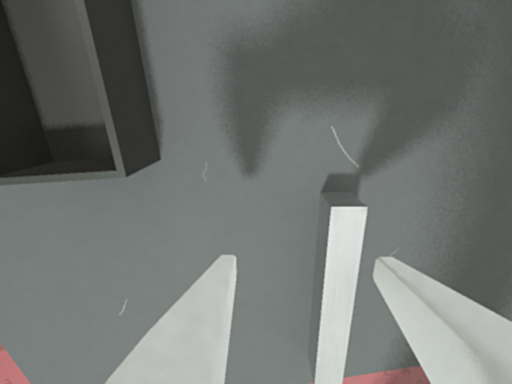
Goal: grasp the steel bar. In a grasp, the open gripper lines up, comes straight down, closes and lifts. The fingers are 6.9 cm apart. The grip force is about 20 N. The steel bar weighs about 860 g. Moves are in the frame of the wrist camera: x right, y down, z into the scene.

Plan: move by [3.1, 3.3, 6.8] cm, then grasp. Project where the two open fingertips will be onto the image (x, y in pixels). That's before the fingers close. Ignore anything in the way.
[282, 282] and [371, 283]

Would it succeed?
Yes.

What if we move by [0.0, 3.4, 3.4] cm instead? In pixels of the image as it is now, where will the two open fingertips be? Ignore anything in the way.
[240, 302] and [348, 304]

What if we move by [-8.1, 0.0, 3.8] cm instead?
[118, 248] and [223, 249]

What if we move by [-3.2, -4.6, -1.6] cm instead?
[159, 171] and [317, 172]

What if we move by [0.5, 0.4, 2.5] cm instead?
[248, 259] and [363, 260]

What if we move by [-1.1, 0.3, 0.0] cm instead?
[213, 272] and [351, 273]

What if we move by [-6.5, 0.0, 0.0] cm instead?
[106, 265] and [244, 267]

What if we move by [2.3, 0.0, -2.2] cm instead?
[287, 281] and [456, 283]

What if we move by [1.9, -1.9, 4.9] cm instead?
[269, 217] and [368, 218]
